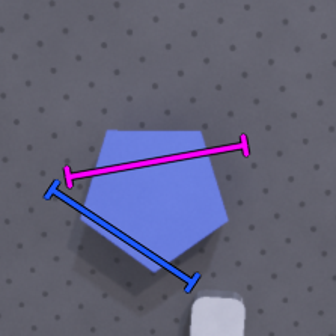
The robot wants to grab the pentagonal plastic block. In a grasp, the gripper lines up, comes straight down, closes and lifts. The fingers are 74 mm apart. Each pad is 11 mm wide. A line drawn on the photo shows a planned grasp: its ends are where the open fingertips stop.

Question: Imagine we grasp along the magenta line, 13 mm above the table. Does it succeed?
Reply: Yes
